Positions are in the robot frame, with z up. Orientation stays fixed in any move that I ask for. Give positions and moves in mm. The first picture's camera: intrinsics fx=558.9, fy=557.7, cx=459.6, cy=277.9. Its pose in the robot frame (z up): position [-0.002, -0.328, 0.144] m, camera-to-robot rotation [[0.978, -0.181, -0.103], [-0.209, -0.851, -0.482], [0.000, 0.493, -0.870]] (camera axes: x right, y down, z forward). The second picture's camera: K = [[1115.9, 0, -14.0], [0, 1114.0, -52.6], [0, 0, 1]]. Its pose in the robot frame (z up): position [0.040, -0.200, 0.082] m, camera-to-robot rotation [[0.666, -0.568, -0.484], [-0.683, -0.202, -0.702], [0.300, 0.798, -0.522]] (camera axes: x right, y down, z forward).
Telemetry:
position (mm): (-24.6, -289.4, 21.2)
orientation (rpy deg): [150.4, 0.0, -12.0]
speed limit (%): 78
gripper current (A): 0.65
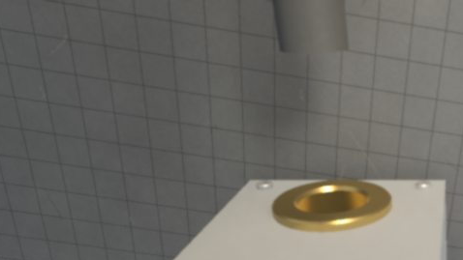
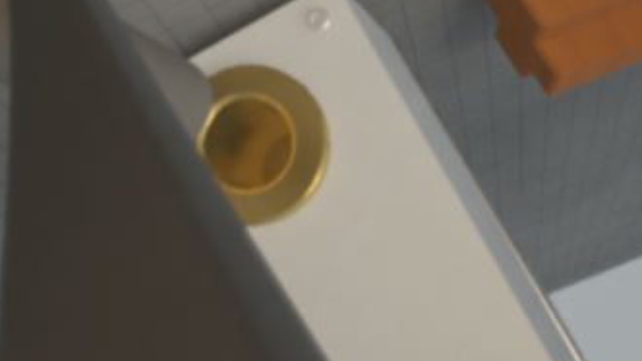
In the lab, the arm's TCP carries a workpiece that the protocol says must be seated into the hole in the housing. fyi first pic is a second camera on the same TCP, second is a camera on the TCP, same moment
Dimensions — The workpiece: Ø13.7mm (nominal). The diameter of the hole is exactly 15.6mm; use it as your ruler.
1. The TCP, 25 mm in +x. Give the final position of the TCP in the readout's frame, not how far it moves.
(0.4, -289.4, 21.2)

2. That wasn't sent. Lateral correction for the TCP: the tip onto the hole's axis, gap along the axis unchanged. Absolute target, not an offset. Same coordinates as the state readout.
(-24.6, -289.4, 21.2)
